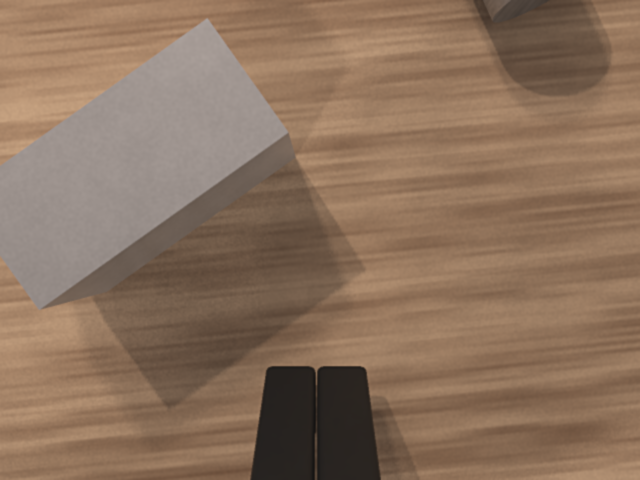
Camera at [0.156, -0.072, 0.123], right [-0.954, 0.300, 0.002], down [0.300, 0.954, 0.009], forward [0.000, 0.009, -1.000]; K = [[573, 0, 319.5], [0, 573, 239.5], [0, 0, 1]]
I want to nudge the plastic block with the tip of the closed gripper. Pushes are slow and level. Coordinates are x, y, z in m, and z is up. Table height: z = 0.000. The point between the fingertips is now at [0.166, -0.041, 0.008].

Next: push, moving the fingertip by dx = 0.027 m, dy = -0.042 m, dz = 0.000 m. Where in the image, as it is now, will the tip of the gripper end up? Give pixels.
[126, 234]

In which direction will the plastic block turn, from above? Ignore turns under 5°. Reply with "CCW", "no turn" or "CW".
CW
